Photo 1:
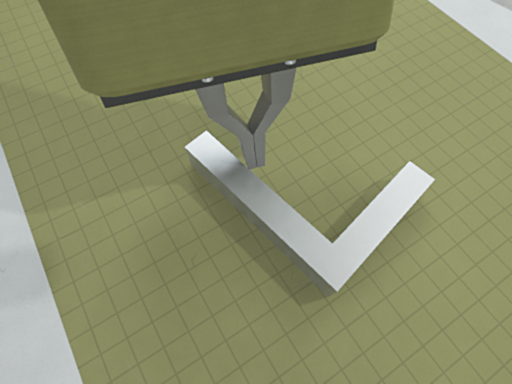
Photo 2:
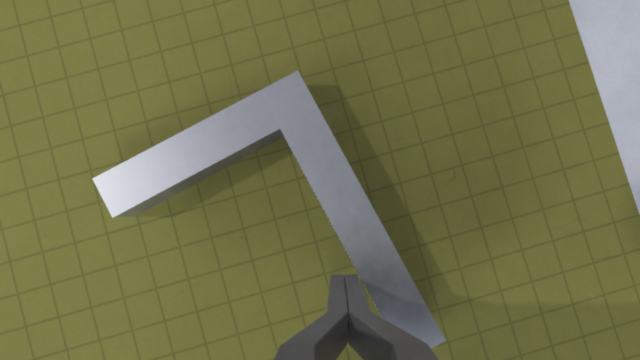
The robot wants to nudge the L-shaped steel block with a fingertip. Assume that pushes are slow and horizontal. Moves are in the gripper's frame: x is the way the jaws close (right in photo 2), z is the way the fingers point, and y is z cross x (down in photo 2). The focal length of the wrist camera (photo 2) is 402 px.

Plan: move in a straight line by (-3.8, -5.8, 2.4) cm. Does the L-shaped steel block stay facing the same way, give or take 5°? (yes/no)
yes
